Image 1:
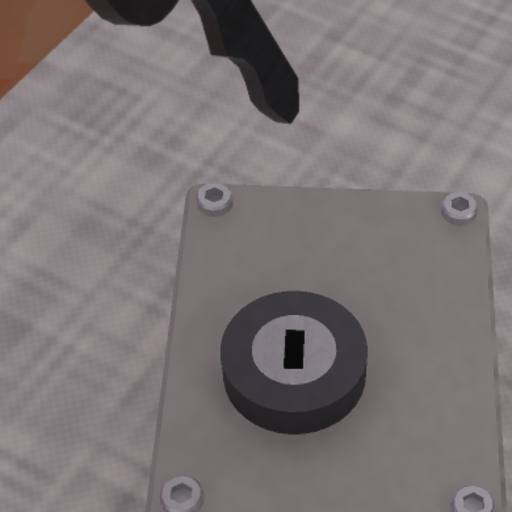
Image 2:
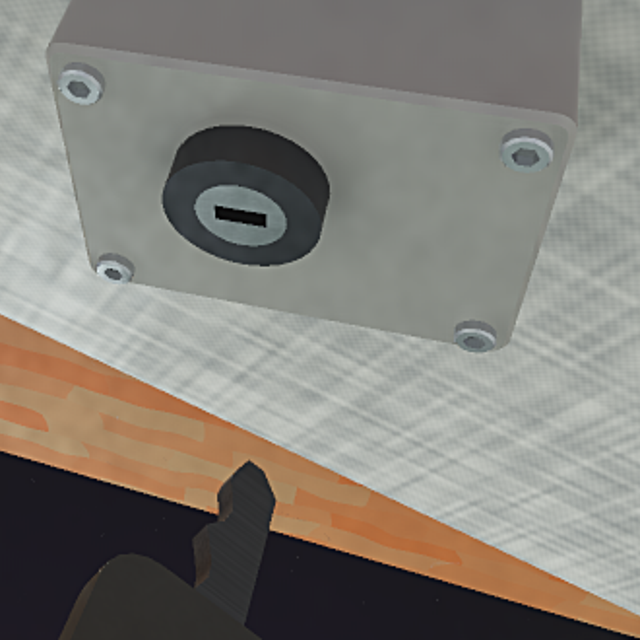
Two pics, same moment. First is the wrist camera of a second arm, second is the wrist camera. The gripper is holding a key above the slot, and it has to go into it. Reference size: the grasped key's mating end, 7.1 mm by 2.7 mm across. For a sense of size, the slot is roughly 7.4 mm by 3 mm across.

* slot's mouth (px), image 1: [294, 349]
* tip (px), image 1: [287, 116]
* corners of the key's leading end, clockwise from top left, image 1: [283, 109], [299, 111], [291, 124], [275, 122]
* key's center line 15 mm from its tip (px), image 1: [226, 21]
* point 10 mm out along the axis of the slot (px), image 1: [293, 309]
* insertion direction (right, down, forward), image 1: [-0.03, 0.47, 0.88]
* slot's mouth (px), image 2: [240, 216]
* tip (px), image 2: [249, 472]
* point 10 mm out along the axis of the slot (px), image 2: [223, 273]
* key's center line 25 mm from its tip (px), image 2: [199, 636]
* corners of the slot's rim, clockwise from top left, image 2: [214, 205], [266, 213], [266, 227], [215, 218]
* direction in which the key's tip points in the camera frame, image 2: [0.24, -0.37, 0.90]
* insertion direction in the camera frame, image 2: [0.26, -0.74, 0.62]
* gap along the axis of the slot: 37 mm
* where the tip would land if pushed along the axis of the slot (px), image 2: [308, 224]
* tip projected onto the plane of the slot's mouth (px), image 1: [292, 299]
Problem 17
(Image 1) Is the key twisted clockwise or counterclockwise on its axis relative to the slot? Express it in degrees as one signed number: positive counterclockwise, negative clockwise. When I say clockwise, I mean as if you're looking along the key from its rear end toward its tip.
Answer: -31
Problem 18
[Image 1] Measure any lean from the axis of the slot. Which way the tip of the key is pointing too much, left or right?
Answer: It points too much to the right.
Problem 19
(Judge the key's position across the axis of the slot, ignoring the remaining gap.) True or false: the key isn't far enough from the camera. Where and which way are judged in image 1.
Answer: False
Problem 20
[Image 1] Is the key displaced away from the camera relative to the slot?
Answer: Yes
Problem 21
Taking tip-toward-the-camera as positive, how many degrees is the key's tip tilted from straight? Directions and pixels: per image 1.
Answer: 3 degrees
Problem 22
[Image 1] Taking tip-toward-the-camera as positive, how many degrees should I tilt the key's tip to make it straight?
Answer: -3 degrees
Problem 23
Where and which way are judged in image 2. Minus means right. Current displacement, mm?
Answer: -9 mm
